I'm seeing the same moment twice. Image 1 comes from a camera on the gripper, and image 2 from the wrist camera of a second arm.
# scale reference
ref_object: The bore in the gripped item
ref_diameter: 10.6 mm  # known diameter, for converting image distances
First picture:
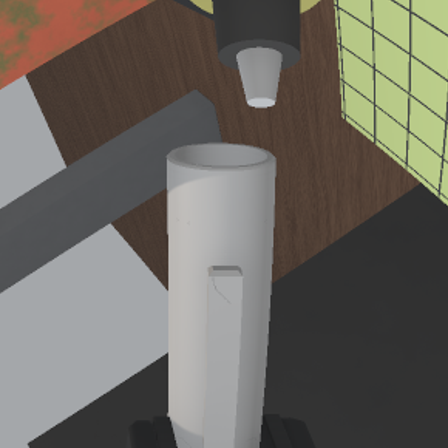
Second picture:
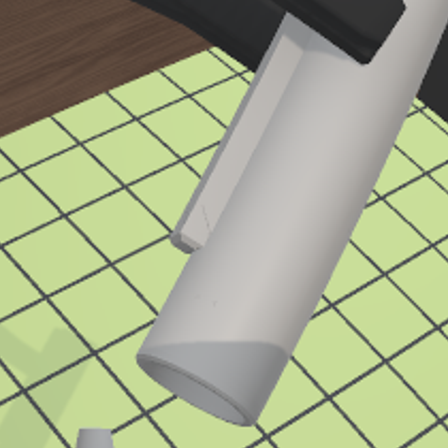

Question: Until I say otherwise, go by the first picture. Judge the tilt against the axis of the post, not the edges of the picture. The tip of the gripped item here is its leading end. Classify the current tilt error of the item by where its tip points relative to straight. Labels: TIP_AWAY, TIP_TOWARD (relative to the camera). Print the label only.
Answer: TIP_TOWARD
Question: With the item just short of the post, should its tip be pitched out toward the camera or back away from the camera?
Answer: Back away from the camera
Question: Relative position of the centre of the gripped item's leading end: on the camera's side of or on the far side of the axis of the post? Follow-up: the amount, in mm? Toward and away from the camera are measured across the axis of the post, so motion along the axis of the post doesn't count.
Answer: 8.0 mm to the far side
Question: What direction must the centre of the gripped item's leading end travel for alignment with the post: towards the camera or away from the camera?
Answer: Towards
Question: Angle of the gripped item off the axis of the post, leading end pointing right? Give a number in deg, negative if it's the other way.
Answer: 1
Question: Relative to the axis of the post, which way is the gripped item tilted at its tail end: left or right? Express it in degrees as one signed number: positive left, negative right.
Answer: 1
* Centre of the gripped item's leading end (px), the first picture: (221, 154)
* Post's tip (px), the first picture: (261, 102)
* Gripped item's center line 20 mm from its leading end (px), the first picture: (219, 314)
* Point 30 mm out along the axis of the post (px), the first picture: (260, 392)
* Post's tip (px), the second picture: (94, 428)
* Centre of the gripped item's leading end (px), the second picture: (193, 393)
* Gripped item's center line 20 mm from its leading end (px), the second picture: (290, 208)
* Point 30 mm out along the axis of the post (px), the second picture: (91, 107)
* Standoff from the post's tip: 3.4 mm
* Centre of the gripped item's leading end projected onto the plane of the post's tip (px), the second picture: (193, 431)
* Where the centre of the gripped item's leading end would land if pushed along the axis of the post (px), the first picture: (220, 126)
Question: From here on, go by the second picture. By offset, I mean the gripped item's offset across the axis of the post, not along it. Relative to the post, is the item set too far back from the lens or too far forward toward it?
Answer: Too far forward toward the lens, 1.4 mm.
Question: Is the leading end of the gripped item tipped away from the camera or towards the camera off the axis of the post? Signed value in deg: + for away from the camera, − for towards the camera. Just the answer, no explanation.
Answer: -10
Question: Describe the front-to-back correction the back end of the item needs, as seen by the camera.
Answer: Leaning toward the camera
